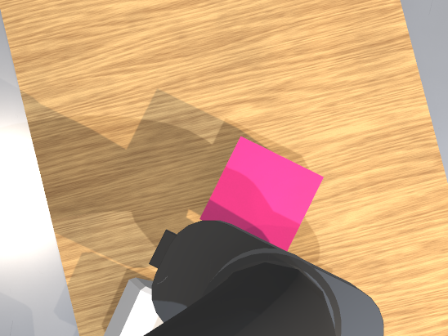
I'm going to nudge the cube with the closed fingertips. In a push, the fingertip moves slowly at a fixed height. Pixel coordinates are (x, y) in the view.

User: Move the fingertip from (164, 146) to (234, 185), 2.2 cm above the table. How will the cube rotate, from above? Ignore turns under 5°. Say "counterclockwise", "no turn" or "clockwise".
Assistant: no turn
